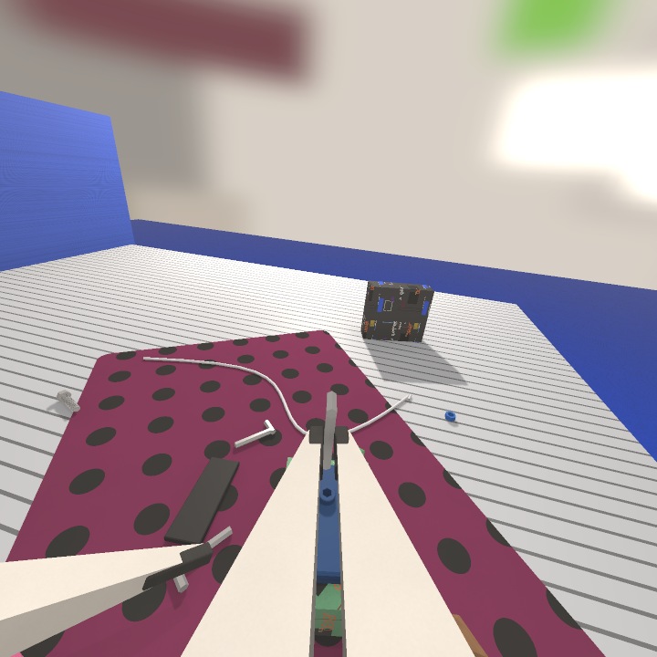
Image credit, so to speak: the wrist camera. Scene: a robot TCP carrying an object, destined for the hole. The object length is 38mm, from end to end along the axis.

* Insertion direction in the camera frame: [-0.09, 0.89, 0.44]
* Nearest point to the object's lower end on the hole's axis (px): [333, 444]
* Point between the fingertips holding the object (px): [328, 431]
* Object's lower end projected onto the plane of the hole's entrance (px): [319, 516]
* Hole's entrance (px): [327, 492]
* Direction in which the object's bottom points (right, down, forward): [-0.08, 0.93, 0.36]
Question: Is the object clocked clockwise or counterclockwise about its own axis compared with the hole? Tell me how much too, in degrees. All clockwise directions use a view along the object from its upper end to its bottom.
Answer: Can't tell exactly from this view: probably between 21° clockwise and 8° counterclockwise. I'd look again from closer, or from another side.
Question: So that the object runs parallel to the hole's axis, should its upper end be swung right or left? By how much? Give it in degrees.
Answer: Right, 1°
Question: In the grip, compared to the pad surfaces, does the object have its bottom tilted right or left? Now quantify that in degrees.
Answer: Left, 5°
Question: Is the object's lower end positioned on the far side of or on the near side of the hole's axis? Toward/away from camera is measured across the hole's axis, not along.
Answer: Near side
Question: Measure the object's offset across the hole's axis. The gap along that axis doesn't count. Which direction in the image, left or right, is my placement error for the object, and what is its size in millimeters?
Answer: Left, 3 mm
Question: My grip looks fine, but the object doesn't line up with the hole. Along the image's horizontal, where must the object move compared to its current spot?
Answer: To the right of it.
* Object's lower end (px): [325, 466]
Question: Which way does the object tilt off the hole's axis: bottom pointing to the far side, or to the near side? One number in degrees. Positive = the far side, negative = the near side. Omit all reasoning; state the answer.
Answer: -5
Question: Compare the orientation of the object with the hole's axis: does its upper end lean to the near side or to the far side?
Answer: Far side
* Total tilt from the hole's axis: 5°
